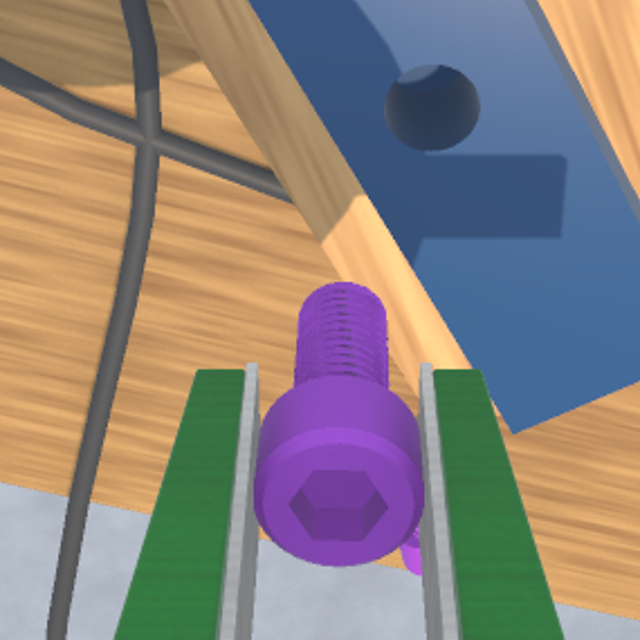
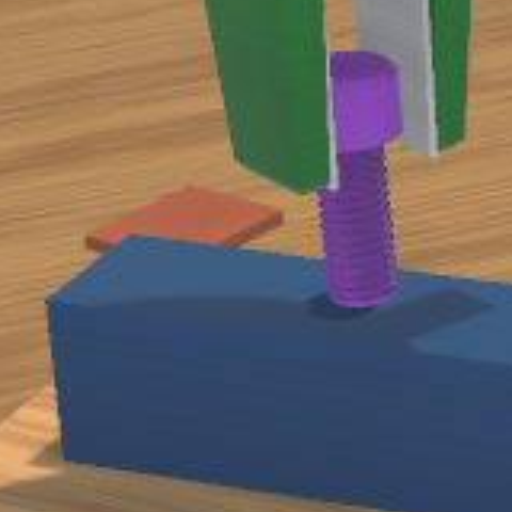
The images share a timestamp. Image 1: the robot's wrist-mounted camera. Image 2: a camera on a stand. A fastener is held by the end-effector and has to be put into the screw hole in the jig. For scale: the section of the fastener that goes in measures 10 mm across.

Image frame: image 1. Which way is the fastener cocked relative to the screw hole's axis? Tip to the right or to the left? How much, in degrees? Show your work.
Tip at [342, 318]
30 mm back along its center line: [338, 487]
If it were straight, that would be at [343, 499]
The difference has a component of 3.8 px to the left
At about 10.98 px/mm, that's 3.8 / 10.98 = 0.3 mm
Its tail end leans asin(0.3 / 30) = 1° that way, so its tip points to the right
Answer: Right, 1°
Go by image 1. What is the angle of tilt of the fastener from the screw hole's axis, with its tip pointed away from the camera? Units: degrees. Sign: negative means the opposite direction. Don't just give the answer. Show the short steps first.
Tip at [342, 318]
30 mm back along its center line: [338, 487]
If it were straight, that would be at [343, 499]
The difference has a component of 12.1 px nearer to the camera
At about 8.6 px/mm, that's 12.1 / 8.6 = 1.4 mm
Its tail end leans asin(1.4 / 30) = 3° that way, so its tip points further from the camera
Answer: +3
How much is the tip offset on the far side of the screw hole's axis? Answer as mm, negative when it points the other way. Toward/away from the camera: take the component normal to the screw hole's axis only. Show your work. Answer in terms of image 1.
Image 1: tip at [342, 318], screw hole at [432, 108]
Image 2: tip at [364, 293], screw hole at [341, 304]
Let g be the gap along the axis, d the offset away from image 1's camera, and s the offset to the right in image 1
s ≈ -11.2 mm
In image 1 it looks 21.6 mm out along the axis: 0.42 g + 0.9 d + 0.08 s = 21.6
In image 2 it looks 1.3 mm out along the axis: 0.92 g - 0.31 d + 0.25 s = 1.3
Solving: g = 11.1 mm, d = 19.8 mm
Answer: +19.8
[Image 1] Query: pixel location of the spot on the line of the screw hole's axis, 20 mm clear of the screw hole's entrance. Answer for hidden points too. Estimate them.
[444, 194]
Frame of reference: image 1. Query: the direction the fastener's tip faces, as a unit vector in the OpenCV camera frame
[0.01, -0.42, 0.91]
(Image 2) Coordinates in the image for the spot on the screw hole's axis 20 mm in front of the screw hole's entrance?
[331, 174]
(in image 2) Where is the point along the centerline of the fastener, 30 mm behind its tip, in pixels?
[341, 86]
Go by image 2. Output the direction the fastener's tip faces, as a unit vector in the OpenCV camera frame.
[0.06, 0.90, 0.43]
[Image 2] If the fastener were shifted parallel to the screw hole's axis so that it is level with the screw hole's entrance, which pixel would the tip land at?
[369, 367]
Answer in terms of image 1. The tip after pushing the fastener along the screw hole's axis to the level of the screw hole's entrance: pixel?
[342, 266]
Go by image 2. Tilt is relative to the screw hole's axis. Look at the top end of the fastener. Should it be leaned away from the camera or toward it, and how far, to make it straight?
Toward the camera, 2 degrees
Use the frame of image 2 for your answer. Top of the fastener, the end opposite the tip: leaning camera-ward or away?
Away
